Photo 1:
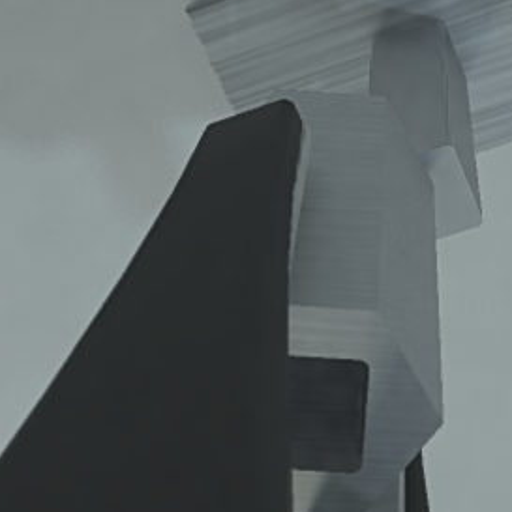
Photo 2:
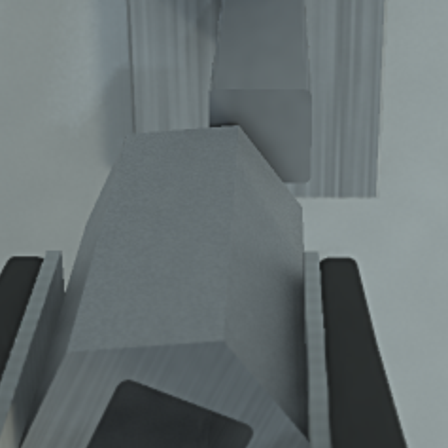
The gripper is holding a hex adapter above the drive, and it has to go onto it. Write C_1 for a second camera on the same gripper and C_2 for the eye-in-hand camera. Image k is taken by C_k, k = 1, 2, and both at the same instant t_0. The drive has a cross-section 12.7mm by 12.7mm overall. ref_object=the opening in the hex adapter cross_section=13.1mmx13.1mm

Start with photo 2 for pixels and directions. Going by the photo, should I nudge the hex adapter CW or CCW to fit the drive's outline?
Nudge it 25° CCW.

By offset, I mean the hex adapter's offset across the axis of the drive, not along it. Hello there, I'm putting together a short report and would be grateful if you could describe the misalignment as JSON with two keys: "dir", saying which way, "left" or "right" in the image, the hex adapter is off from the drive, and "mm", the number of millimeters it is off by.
{"dir": "left", "mm": 7}

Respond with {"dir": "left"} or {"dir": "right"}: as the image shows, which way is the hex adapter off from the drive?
{"dir": "left"}

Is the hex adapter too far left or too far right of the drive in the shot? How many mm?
Left, 7 mm

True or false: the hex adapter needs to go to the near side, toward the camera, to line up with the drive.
True

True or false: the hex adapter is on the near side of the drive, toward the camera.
False

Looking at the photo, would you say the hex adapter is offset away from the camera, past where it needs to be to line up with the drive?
Yes
